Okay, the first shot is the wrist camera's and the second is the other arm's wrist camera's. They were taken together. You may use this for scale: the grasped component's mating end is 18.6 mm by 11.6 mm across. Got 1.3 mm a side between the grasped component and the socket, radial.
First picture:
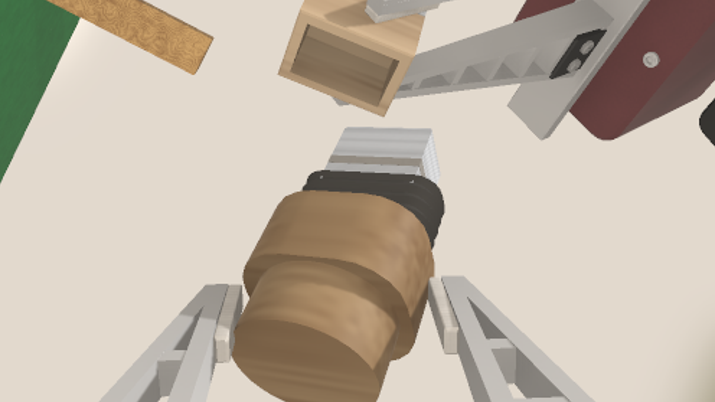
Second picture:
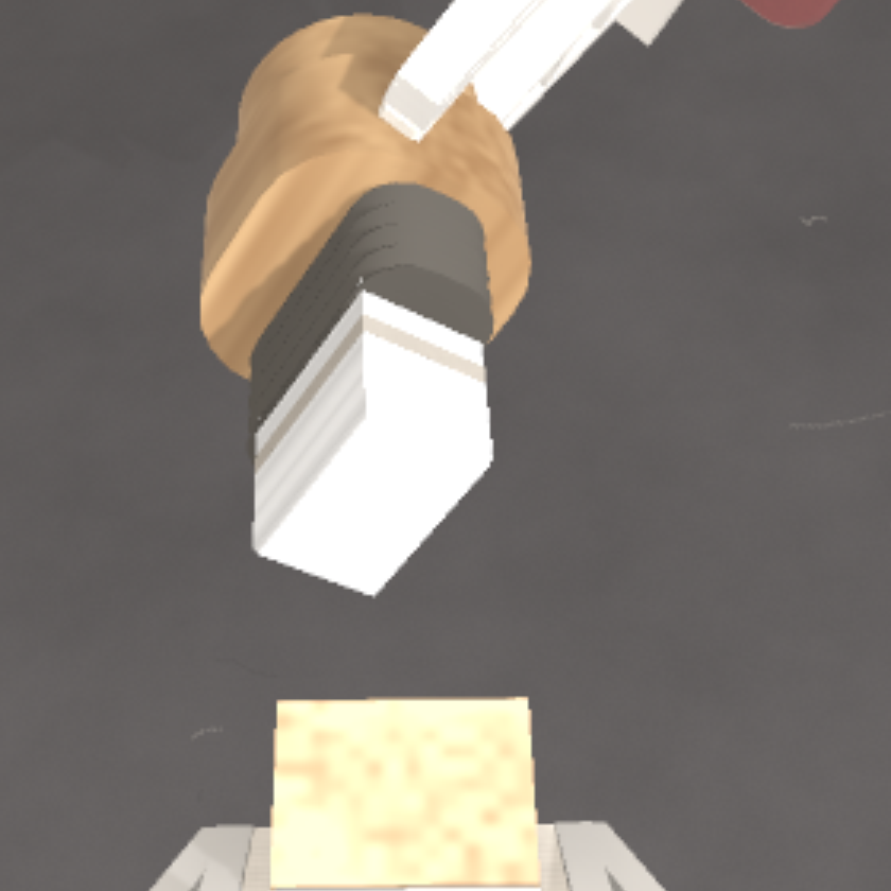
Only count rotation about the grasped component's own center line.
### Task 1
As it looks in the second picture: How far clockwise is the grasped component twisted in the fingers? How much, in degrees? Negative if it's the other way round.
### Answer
13
